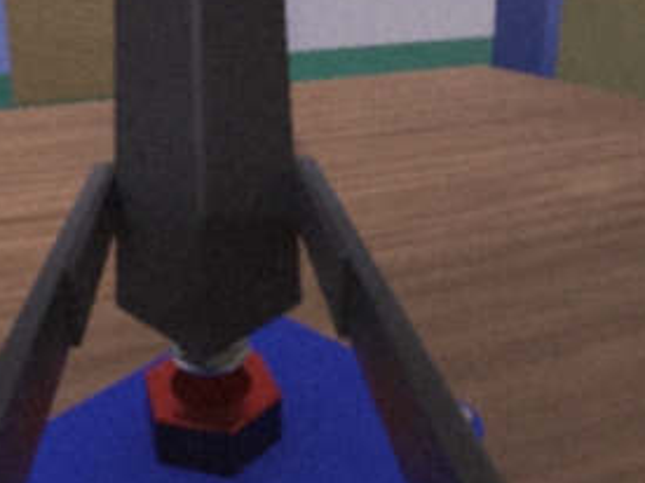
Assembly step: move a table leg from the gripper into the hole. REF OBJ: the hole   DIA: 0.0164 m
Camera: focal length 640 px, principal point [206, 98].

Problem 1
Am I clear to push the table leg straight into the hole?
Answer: Yes. It's lined up and straight, so push it straight in.
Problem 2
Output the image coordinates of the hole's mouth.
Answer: [211, 381]
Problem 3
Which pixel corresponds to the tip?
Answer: [209, 351]
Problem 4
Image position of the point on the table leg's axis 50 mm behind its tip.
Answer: [202, 103]
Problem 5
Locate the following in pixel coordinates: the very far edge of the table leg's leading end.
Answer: [209, 330]
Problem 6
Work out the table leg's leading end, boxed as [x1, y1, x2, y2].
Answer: [173, 331, 246, 375]
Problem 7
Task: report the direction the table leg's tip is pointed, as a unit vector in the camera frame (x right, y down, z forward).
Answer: [0.03, 0.98, 0.21]
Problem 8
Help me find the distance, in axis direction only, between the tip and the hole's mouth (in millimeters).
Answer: 6.7 mm
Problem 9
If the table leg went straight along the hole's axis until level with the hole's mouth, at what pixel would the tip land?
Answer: [210, 381]
